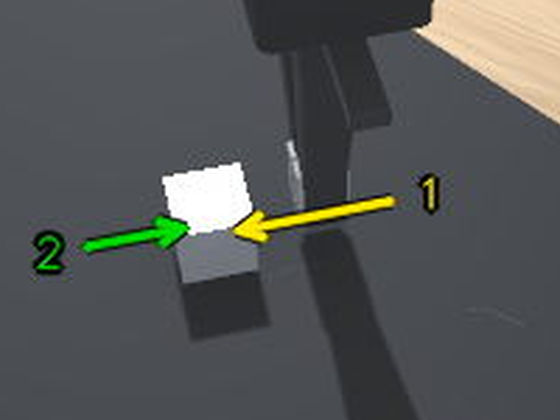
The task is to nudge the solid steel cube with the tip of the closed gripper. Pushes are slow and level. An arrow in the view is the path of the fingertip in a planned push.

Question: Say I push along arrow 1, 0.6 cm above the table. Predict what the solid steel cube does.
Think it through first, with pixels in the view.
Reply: The push goes from (390, 201) to (239, 230).
In the view, it goes mostly left.
The center of mass is at (211, 223). Projected to the push's height, it's at (212, 235).
The push's line passes through the center of mass.
Pushing left, through the center of mass, slides it with almost no turn.
Answer: It slides along with almost no turn.
